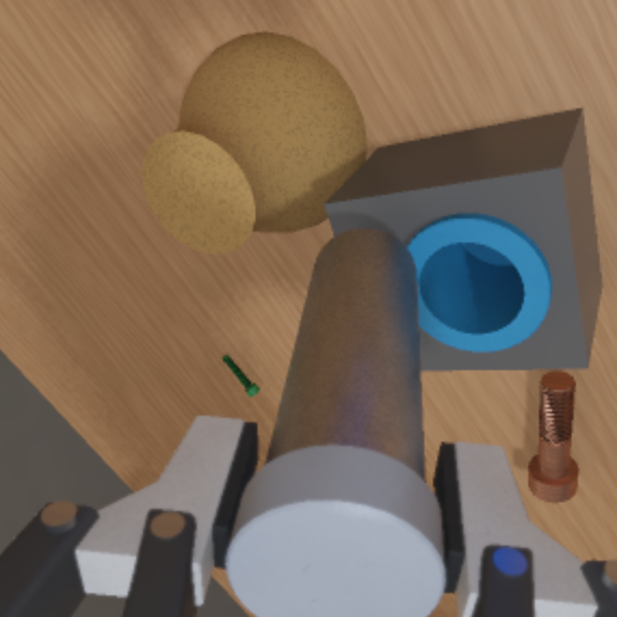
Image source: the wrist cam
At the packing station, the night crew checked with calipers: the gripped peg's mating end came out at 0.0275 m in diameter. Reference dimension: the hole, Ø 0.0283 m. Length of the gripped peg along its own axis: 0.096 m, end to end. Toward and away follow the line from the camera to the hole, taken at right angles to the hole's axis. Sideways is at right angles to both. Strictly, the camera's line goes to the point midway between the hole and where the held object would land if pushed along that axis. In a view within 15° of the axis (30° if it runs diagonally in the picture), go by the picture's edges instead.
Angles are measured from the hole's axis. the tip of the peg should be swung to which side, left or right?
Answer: right
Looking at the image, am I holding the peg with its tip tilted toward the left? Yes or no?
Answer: Yes
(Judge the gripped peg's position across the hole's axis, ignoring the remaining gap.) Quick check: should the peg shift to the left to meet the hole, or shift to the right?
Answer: It should shift to the right.
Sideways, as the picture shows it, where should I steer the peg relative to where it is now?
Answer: Further right
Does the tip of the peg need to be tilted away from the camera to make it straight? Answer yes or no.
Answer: no
